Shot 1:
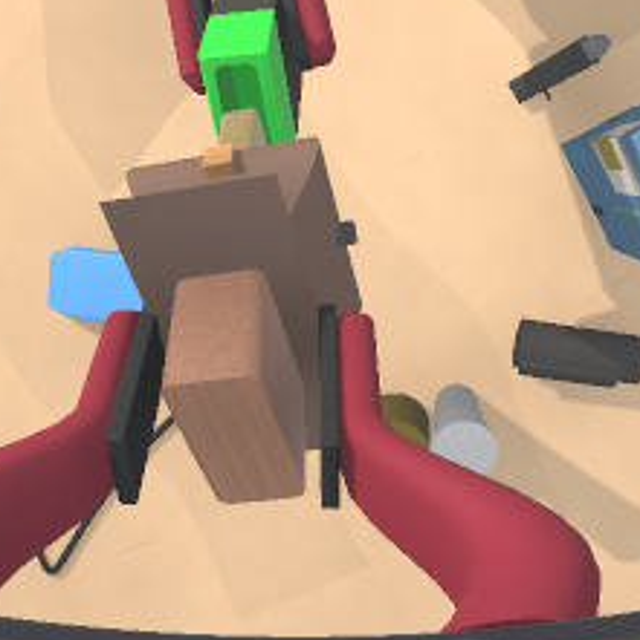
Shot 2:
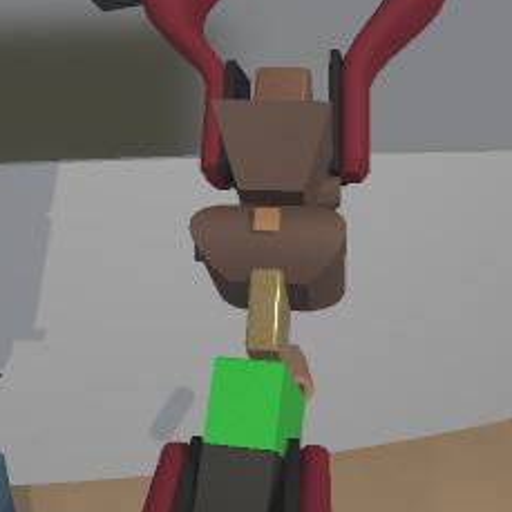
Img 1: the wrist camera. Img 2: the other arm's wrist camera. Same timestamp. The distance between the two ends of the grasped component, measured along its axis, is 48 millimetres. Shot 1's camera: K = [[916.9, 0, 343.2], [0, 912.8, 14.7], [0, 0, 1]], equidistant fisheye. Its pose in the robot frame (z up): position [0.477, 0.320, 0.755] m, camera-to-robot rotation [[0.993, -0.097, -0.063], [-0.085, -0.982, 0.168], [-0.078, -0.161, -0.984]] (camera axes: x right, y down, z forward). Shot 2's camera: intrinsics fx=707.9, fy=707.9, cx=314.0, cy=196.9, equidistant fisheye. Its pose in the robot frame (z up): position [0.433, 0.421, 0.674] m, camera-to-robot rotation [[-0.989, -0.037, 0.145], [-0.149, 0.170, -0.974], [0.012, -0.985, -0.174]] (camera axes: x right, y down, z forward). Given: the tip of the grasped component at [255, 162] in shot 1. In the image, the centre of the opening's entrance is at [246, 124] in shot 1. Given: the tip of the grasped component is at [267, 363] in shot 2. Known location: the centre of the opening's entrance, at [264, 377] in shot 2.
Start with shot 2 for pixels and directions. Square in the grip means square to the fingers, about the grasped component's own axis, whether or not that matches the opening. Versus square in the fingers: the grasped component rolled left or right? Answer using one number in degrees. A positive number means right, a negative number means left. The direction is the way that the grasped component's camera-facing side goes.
11

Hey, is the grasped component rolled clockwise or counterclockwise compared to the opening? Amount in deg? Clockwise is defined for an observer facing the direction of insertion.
Counterclockwise, 4°

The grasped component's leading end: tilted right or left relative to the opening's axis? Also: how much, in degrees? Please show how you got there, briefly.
Leading end at [267, 363]
30 mm back along its center line: [279, 190]
If it were straight, that would be at [289, 191]
The difference has a component of 9.4 px left
At about 5.87 px/mm, that's 9.4 / 5.87 = 1.6 mm
Its back end leans asin(1.6 / 30) = 3° that way, so its leading end points right
Answer: Right, 3°

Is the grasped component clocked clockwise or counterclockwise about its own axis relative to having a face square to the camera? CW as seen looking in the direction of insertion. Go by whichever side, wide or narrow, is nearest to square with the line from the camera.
Clockwise

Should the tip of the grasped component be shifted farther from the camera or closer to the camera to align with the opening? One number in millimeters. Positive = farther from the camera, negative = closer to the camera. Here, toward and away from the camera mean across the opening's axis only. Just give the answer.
-4.4

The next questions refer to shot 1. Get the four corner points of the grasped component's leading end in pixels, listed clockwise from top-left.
[222, 113], [256, 107], [286, 208], [254, 213]

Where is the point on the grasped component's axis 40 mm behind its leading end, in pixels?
[240, 383]

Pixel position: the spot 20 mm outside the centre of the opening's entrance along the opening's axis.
[230, 217]

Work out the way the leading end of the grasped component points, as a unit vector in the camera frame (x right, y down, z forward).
[-0.04, -0.45, 0.89]

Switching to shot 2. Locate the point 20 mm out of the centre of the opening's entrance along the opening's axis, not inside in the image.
[280, 253]

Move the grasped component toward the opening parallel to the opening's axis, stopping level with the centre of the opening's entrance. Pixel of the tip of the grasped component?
[264, 383]

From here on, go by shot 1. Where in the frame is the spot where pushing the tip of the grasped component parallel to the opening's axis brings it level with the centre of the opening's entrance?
[257, 149]

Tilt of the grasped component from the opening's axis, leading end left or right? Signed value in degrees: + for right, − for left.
-3
